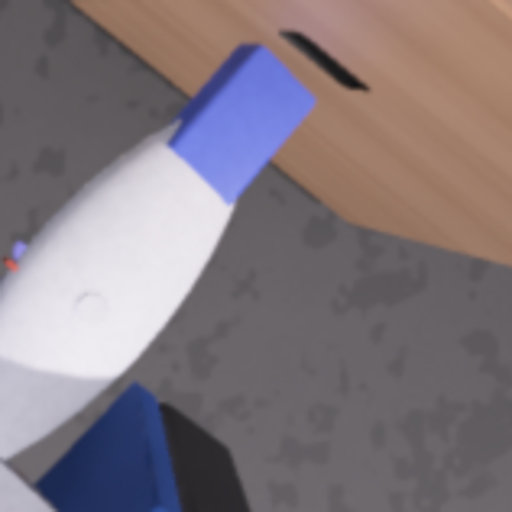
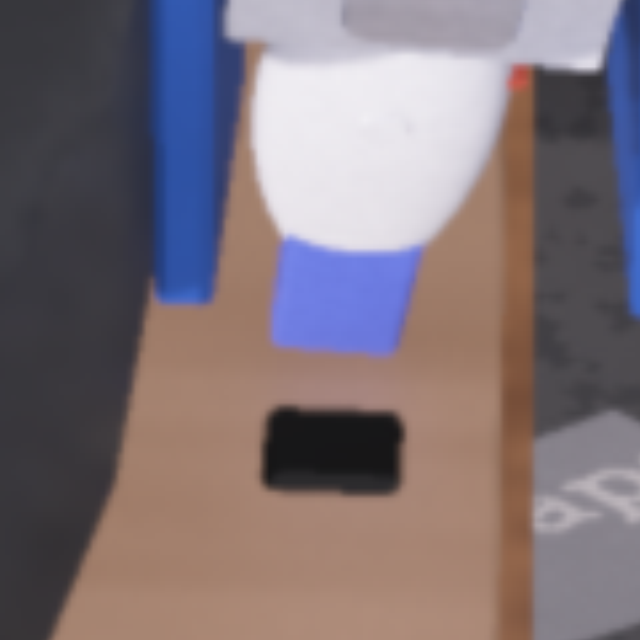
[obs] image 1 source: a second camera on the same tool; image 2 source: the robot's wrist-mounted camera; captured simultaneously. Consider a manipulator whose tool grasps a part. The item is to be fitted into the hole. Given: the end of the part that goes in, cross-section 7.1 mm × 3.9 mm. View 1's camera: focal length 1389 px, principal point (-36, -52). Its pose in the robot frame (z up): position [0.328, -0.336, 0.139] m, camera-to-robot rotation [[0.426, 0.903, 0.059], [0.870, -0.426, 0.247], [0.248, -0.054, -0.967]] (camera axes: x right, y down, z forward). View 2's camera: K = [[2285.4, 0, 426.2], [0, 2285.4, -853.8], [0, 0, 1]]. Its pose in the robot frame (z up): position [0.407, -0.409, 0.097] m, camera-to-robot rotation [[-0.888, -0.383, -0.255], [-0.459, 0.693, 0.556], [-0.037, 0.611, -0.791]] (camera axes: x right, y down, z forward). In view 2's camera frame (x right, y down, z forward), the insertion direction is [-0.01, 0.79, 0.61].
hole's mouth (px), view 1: (324, 61)
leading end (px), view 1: (279, 71)
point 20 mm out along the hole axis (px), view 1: (178, 277)
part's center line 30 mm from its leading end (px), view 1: (35, 356)
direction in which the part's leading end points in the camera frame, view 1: [0.67, -0.71, 0.21]
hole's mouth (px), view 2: (332, 450)
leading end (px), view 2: (335, 316)
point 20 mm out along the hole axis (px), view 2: (327, 267)
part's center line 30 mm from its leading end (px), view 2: (397, 18)
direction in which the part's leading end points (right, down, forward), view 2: [-0.12, 0.79, 0.61]
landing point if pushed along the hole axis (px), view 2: (336, 325)
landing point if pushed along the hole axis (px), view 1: (286, 61)
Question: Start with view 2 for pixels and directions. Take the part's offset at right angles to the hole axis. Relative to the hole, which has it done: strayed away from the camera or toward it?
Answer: away
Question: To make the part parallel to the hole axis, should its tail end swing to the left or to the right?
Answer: left
